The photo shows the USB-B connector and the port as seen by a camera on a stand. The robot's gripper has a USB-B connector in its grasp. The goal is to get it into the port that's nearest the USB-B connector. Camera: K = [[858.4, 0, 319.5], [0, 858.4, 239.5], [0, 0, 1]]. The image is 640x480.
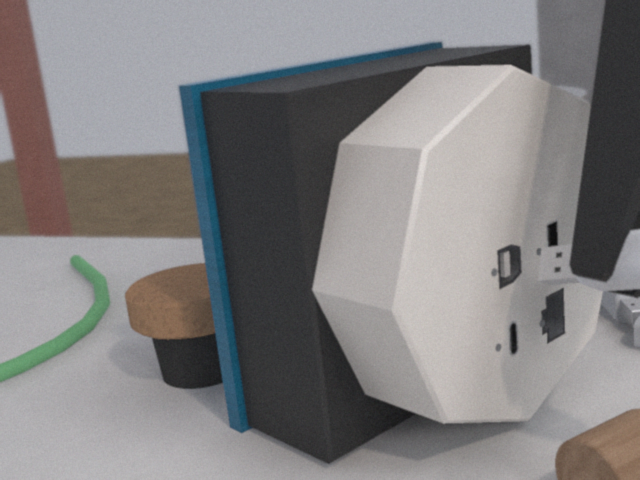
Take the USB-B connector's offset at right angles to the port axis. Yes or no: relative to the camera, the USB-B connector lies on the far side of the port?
No

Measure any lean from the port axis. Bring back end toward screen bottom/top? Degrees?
Toward screen bottom, 12°

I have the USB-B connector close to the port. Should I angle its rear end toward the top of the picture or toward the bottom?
Bottom

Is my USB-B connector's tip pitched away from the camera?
Yes.

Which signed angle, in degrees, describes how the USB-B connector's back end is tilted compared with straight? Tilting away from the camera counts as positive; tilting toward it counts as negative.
-9°

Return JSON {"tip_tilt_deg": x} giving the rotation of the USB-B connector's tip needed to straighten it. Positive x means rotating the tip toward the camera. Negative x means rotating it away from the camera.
{"tip_tilt_deg": 9}

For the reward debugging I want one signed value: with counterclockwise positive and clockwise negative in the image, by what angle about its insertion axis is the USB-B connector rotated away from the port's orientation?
-31°

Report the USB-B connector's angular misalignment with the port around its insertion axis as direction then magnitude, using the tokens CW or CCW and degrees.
CW 31

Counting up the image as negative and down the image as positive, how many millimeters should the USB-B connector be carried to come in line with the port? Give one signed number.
+0.9 mm

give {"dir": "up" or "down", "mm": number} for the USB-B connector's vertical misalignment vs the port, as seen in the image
{"dir": "up", "mm": 0.9}

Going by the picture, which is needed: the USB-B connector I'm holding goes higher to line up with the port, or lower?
lower
